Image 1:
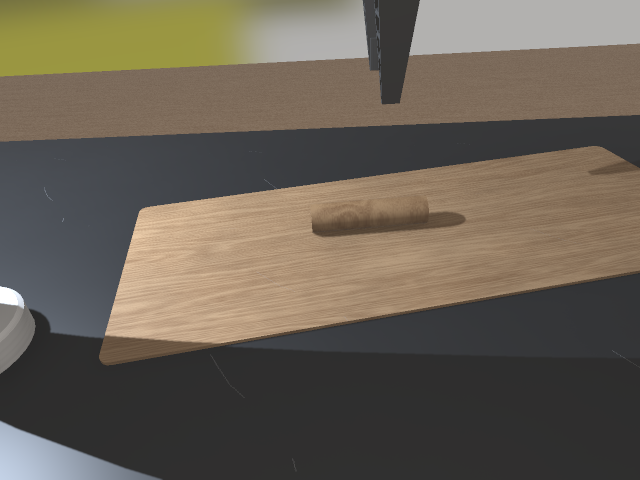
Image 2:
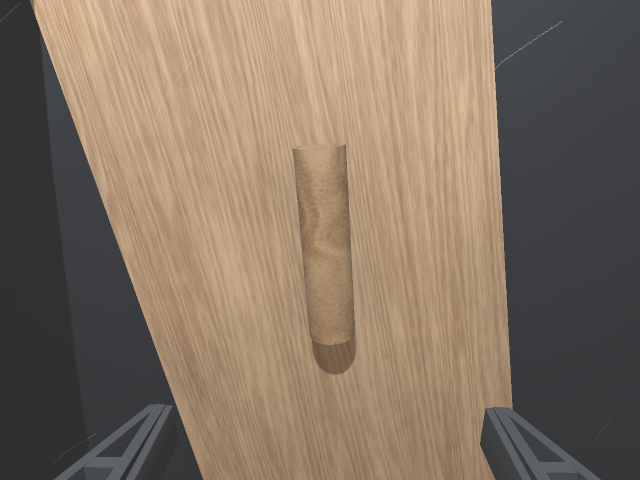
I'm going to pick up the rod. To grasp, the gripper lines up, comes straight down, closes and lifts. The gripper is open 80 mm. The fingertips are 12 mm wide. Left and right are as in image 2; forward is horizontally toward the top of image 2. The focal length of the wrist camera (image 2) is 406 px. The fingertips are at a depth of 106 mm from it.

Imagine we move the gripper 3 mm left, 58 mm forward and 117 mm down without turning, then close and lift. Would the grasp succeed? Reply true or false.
true

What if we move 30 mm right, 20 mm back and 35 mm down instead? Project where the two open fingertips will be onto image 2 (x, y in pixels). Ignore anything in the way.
(299, 397) and (523, 399)

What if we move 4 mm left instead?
(162, 423) and (468, 425)

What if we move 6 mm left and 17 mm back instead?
(161, 472) and (451, 476)

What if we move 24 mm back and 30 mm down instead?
(214, 415) and (442, 417)

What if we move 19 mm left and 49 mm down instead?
(171, 327) and (383, 328)

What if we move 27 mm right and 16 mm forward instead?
(276, 371) and (601, 373)
